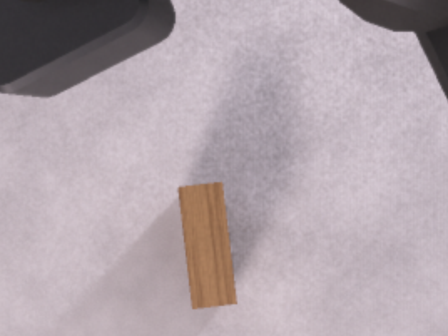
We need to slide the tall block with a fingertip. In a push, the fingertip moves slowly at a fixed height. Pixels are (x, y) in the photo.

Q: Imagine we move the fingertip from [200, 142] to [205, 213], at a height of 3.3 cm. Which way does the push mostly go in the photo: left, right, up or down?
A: down

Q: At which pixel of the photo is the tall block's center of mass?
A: [207, 243]

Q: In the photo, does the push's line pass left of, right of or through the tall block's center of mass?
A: Through it

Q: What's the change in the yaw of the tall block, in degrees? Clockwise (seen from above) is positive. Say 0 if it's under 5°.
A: 0
